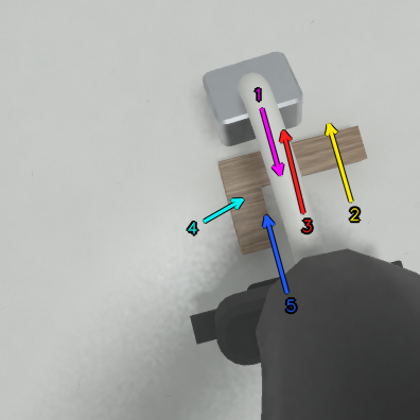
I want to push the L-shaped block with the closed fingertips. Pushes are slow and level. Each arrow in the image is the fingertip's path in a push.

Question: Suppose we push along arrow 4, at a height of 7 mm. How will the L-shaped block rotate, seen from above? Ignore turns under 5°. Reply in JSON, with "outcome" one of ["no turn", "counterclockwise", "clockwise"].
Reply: {"outcome": "no turn"}
